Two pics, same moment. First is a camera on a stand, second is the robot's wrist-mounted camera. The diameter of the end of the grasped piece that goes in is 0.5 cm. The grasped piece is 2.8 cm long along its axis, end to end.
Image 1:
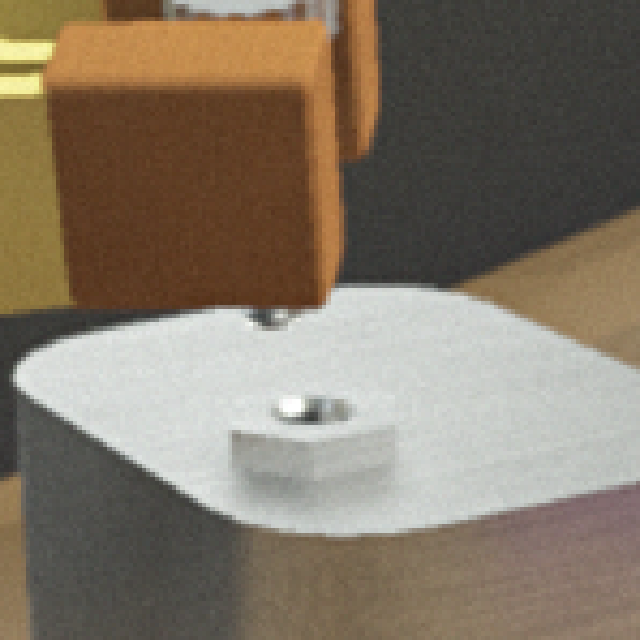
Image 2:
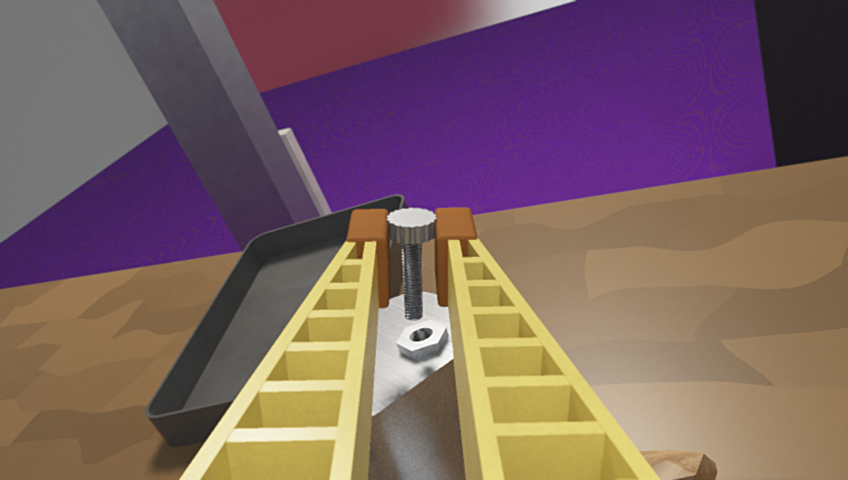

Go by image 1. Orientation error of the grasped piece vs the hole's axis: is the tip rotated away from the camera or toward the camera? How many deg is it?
Away, 15°
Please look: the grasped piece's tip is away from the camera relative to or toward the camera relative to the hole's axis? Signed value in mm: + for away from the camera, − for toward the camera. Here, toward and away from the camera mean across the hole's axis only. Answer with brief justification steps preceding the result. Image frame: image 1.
Image 1: tip at (274, 314), hole at (313, 411)
Image 2: tip at (413, 316), hole at (421, 334)
Let g be the gap along the axis, d the offset away from image 1's camera, and s the offset to the right in image 1
s ≈ -2.7 mm
In image 1 it looks 7.2 mm out along the axis: 0.95 g + 0.32 d = 7.2
In image 2 it looks -0.4 mm across the axis (right is positive): -1.0 d - 0.01 s = -0.4
Solving: g = 7.4 mm, d = 0.4 mm
Final answer: 0.4
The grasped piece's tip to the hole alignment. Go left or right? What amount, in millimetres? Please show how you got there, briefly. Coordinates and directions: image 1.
Tip at (274, 314), hole at (313, 411)
Gap along the axis ≈ 7.5 mm
Pushed straight in, it lands at (277, 410)
Its miss has a component of 36.3 px left
Scale that way ≈ 13.53 px/mm
Offset = 36.3 / 13.53 = 2.7 mm
Final answer: Right, 2.7 mm
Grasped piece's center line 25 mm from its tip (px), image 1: (250, 9)
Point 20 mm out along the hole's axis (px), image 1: (307, 149)
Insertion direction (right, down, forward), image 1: [0.07, 0.93, 0.37]
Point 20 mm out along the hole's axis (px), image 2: (400, 270)
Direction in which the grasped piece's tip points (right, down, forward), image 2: [0.01, 0.91, 0.42]
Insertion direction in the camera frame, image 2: [0.27, 0.87, 0.40]
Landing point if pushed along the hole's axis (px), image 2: (421, 340)
